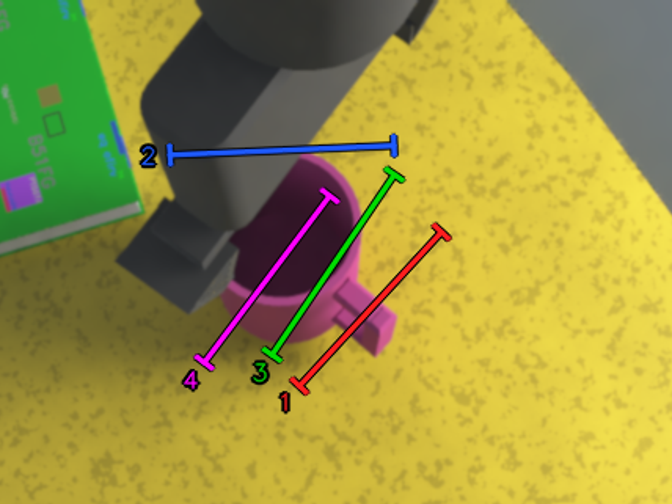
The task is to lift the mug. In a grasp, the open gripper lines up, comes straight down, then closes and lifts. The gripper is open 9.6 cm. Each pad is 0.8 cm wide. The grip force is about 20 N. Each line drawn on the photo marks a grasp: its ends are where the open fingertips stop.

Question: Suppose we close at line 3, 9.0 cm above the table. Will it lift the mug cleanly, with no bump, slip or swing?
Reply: No.
